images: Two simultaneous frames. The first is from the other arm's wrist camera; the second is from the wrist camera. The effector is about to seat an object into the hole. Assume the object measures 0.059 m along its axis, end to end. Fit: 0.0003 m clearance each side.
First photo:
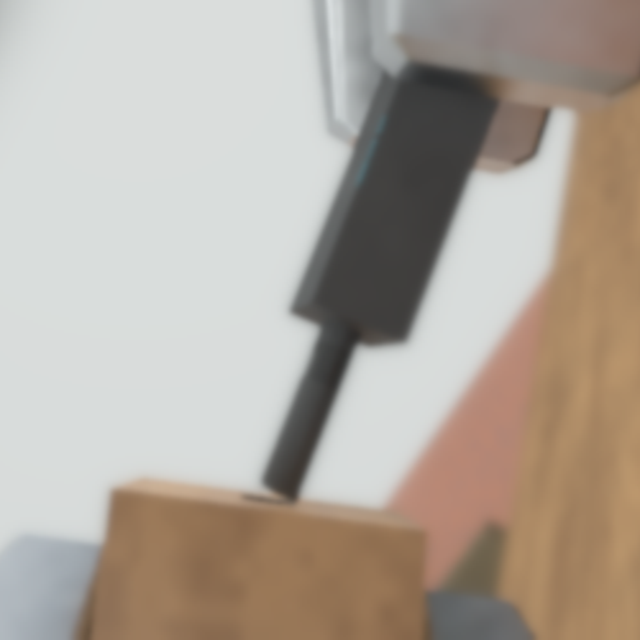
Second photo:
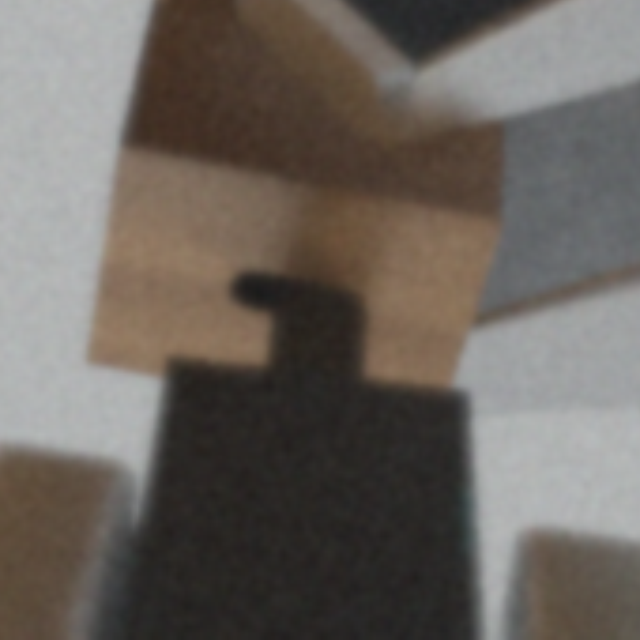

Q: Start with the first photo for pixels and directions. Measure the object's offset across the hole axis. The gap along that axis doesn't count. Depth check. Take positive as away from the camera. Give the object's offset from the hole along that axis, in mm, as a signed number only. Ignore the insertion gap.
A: -1
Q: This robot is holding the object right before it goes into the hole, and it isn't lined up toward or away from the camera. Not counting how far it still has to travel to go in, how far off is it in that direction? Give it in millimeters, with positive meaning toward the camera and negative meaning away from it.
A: +1 mm
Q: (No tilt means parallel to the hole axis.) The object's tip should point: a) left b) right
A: b
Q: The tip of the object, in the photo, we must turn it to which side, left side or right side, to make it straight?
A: right
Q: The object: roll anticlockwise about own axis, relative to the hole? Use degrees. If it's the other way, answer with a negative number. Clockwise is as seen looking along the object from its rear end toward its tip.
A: +5
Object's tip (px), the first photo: (277, 493)
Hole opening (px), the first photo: (267, 499)
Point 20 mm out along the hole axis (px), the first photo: (307, 71)
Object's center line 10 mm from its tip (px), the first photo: (359, 281)
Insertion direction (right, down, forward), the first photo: [-0.12, 0.96, -0.27]
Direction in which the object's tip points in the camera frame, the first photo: [-0.40, 0.89, -0.22]
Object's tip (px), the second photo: (320, 304)
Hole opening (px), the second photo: (283, 296)
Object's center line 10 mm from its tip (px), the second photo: (310, 462)
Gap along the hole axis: 0 mm
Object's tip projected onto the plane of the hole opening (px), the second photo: (320, 296)
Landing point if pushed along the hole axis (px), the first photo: (276, 502)
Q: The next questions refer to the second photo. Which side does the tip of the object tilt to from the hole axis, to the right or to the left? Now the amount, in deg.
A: 1° left
